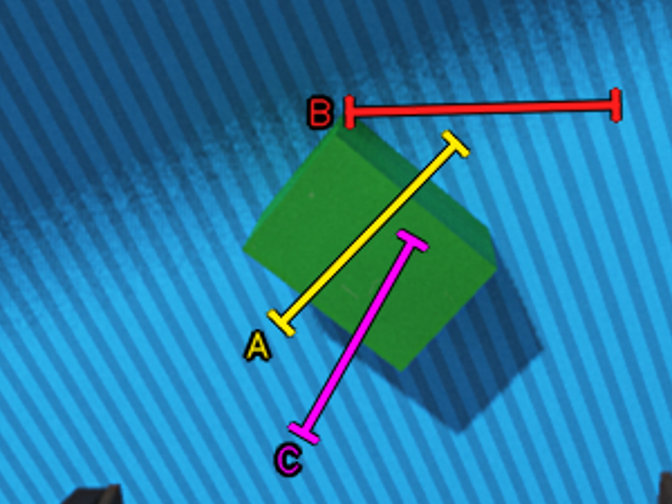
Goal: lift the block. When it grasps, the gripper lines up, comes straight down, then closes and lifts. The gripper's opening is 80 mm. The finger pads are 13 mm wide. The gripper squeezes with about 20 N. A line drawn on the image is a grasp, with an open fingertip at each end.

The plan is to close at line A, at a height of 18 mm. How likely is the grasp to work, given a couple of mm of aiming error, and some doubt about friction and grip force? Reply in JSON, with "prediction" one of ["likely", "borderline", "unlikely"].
{"prediction": "likely"}
